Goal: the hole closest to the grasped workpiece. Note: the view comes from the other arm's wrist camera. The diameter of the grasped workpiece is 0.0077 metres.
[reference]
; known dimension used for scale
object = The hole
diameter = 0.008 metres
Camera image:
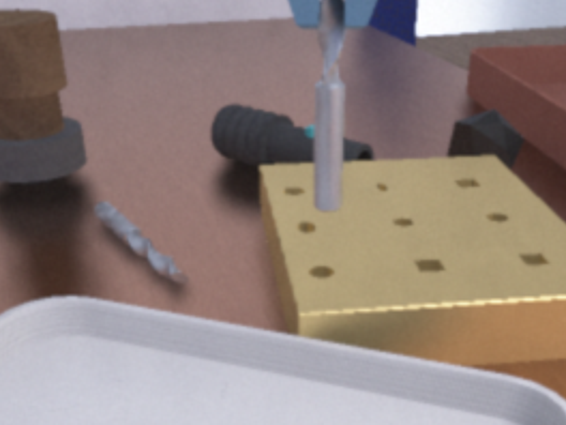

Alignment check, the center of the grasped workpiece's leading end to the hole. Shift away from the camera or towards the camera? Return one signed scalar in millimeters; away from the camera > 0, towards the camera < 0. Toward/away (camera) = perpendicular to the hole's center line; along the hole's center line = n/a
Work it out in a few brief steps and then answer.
Bottom at (327, 208), hole at (321, 271)
Gap along the axis ≈ 24.8 mm
Pushed straight in, it lands at (326, 288)
Its miss has a component of 16.7 px towards the camera
Scale that way ≈ 1.52 px/mm
Offset = 16.7 / 1.52 = 11.0 mm
Answer: 11.0
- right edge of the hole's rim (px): (334, 272)
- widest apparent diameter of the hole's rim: 26 px
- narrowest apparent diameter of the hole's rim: 12 px
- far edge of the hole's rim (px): (321, 266)
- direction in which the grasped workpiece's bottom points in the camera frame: [-0.01, 0.86, 0.52]
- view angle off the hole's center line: 64°
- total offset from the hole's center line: 11.1 mm
